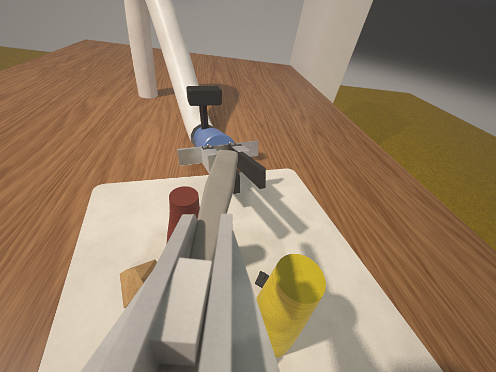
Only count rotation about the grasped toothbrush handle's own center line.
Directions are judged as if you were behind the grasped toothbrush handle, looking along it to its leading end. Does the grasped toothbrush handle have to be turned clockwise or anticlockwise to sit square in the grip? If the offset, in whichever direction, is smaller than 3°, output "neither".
anticlockwise
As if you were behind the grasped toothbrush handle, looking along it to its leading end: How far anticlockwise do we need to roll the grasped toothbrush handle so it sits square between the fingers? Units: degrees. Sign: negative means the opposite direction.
+7.2
